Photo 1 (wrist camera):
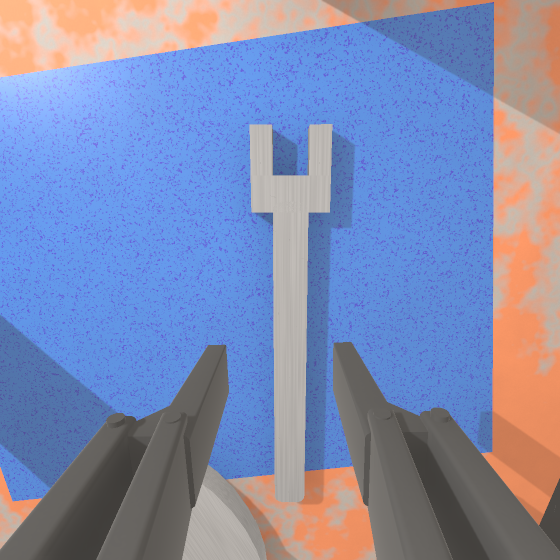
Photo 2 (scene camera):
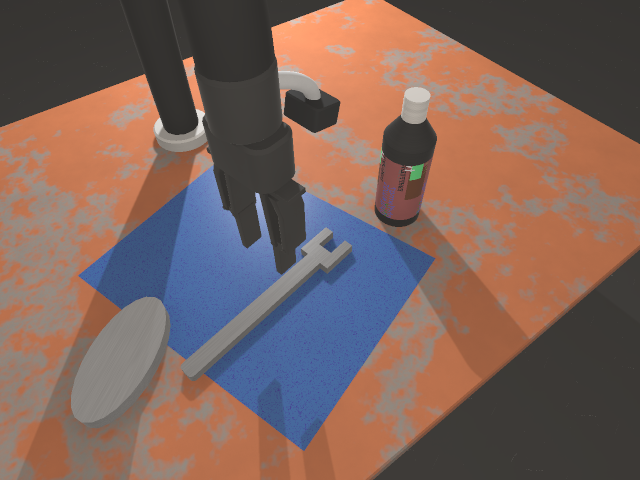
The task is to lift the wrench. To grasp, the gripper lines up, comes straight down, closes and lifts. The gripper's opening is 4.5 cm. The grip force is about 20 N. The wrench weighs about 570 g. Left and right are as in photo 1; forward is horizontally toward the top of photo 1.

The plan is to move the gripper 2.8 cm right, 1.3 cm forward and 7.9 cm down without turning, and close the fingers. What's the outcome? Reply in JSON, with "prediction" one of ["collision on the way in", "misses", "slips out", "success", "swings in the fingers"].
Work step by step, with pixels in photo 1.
Open fingertips: (289, 293) and (359, 291)
Their height above the table: 0.3 cm
Way in: a finger hits the wrench at (277, 313).
Answer: {"prediction": "collision on the way in"}
